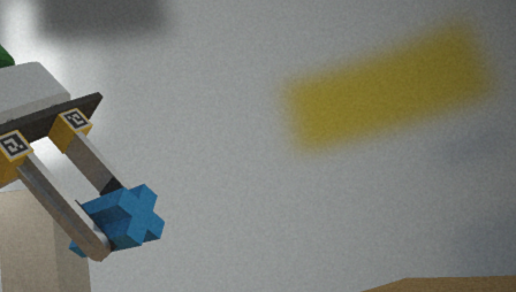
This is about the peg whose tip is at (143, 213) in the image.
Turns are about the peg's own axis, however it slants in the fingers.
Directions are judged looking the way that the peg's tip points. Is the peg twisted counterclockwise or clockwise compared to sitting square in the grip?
clockwise
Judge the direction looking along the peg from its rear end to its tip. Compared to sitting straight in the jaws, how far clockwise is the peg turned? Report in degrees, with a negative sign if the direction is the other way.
28
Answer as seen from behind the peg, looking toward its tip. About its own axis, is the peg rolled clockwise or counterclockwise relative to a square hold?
clockwise
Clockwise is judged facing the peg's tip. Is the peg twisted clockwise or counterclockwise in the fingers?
counterclockwise
